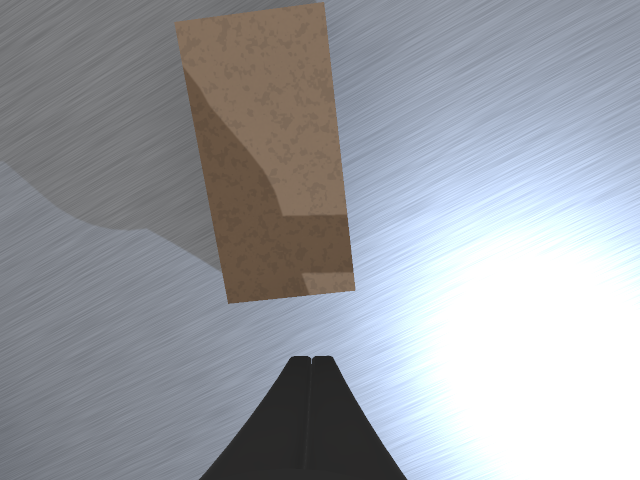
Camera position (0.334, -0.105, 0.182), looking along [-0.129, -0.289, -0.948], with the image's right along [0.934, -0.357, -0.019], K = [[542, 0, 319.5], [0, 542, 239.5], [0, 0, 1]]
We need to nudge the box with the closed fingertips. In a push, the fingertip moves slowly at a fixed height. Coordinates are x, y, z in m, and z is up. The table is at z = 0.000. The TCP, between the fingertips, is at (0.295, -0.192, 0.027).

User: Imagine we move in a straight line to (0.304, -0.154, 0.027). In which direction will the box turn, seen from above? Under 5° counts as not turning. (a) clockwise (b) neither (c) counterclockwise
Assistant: b

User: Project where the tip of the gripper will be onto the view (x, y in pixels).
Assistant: (293, 256)

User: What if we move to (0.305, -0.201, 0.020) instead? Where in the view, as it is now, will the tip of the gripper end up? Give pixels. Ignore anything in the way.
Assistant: (348, 367)

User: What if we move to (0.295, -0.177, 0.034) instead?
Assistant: (293, 337)

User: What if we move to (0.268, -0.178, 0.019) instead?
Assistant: (222, 344)

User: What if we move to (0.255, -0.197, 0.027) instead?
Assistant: (208, 414)

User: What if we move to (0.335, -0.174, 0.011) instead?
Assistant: (403, 261)
